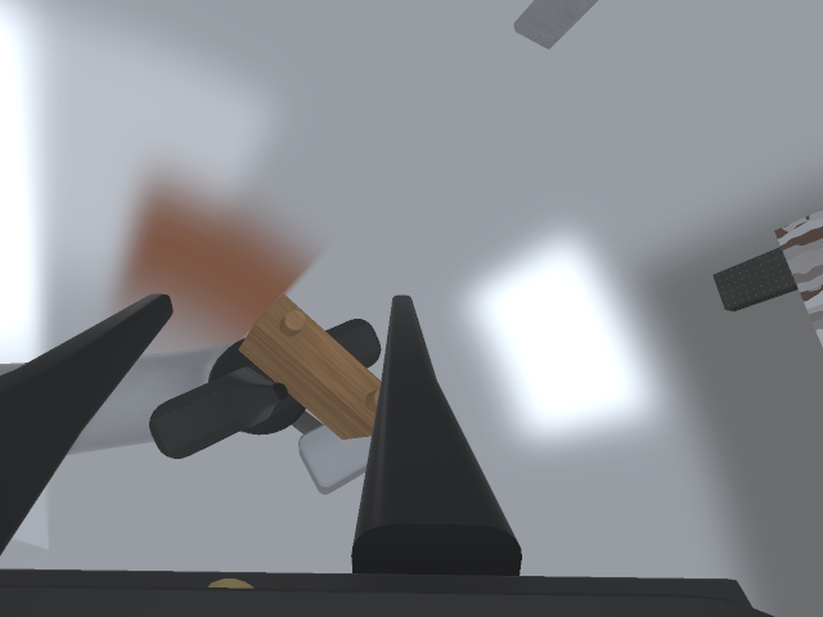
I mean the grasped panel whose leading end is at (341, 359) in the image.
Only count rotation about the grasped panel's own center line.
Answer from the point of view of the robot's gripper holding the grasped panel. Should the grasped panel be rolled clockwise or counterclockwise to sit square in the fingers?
counterclockwise

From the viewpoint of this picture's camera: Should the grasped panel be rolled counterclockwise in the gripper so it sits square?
no

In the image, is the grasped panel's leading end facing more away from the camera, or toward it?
toward

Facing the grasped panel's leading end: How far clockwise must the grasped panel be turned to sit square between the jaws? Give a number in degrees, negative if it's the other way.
+24
